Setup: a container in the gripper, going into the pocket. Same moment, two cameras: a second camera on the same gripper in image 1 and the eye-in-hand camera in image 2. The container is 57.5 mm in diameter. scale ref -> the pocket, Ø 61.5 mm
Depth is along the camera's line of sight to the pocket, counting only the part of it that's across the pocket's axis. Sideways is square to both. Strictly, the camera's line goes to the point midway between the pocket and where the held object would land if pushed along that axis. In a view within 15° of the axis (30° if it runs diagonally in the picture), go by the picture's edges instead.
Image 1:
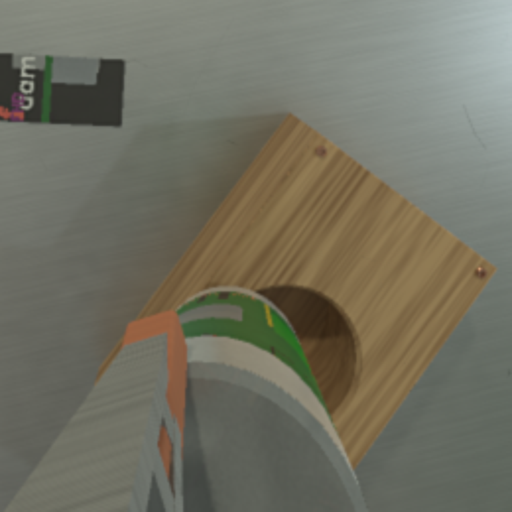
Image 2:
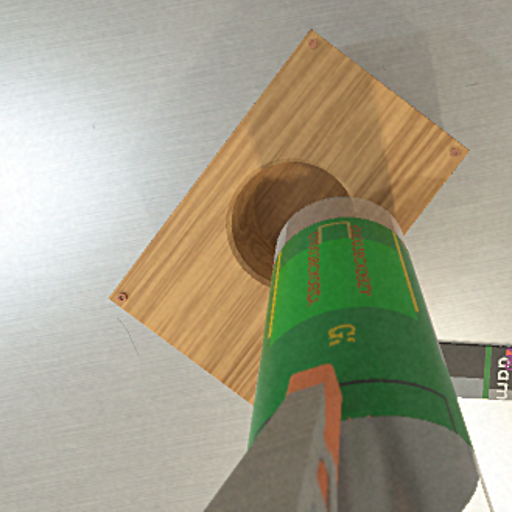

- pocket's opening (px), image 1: (284, 364)
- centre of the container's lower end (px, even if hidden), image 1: (228, 369)
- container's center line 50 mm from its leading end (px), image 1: (221, 419)
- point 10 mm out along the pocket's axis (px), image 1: (289, 381)
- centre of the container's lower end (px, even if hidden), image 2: (340, 249)
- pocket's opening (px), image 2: (293, 225)
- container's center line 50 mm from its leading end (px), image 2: (349, 343)
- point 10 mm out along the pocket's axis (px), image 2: (289, 230)
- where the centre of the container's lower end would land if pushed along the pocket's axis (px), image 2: (342, 240)
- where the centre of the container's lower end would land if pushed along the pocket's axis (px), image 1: (226, 347)

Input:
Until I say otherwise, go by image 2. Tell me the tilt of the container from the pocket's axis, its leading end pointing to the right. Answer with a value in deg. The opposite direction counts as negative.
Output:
-14

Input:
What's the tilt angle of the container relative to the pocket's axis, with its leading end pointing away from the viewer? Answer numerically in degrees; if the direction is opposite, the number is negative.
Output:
-16

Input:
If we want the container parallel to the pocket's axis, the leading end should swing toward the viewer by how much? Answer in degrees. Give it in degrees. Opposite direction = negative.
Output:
-16

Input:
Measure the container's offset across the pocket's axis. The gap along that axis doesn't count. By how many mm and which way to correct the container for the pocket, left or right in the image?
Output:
25.1 mm left

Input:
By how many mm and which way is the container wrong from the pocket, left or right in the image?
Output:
25.1 mm right

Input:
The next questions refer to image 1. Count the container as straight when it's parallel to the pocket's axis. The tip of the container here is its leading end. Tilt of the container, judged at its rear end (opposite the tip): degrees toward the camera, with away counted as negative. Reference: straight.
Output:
22°

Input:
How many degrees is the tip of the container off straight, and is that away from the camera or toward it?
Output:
22°, away from the camera
